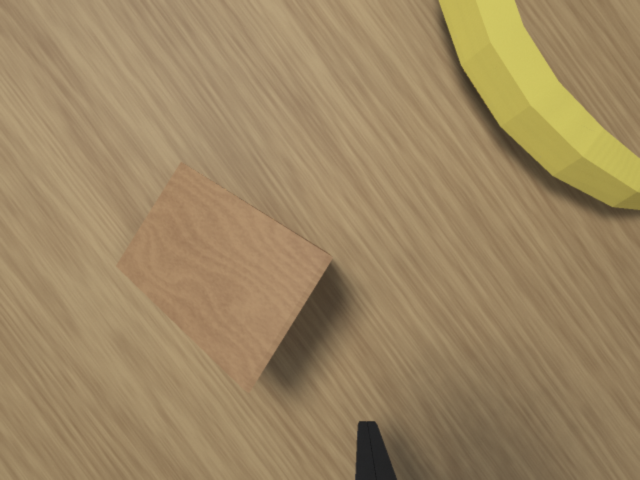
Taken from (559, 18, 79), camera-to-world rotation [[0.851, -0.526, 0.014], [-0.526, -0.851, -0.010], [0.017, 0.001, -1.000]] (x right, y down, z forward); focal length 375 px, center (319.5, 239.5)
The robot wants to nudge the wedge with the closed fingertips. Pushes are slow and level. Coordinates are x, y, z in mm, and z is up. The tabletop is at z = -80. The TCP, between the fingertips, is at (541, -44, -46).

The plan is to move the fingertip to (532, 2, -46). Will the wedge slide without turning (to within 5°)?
Yes

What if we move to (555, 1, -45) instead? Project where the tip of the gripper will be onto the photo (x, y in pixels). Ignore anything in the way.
(329, 289)

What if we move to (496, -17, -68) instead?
(224, 400)

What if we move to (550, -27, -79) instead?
(351, 341)

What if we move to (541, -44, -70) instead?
(357, 394)

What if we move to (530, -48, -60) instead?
(340, 432)

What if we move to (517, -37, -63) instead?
(295, 420)

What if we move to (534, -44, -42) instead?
(348, 443)
